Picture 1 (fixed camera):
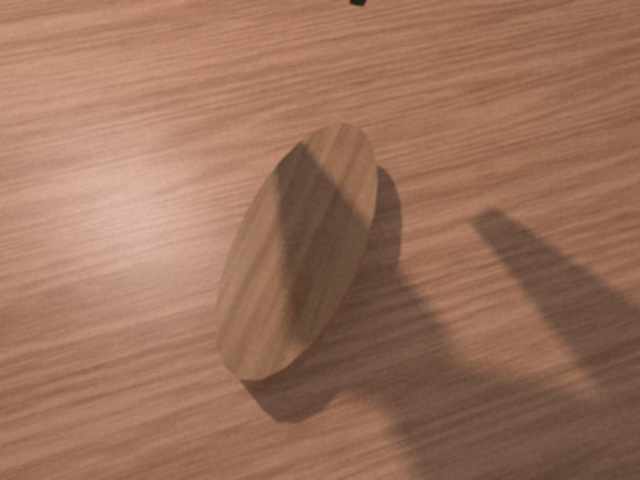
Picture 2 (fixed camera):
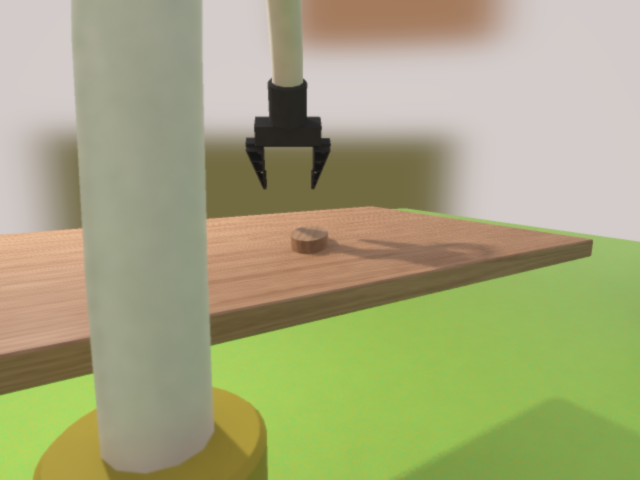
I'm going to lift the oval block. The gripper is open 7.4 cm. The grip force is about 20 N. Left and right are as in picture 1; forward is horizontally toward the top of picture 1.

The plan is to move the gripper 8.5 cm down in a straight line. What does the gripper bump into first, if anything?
The oval block
